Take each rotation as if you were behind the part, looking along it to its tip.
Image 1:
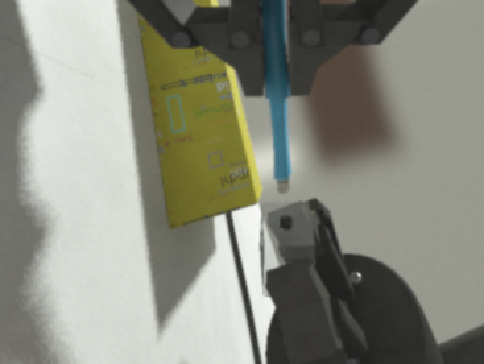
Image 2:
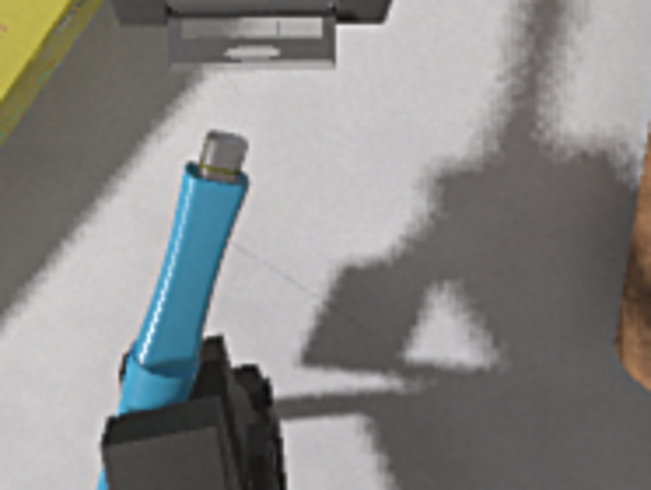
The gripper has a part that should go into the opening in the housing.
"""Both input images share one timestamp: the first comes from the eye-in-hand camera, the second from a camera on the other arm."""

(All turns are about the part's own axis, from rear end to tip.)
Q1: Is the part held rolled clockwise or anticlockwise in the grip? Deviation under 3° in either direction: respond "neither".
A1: Clockwise
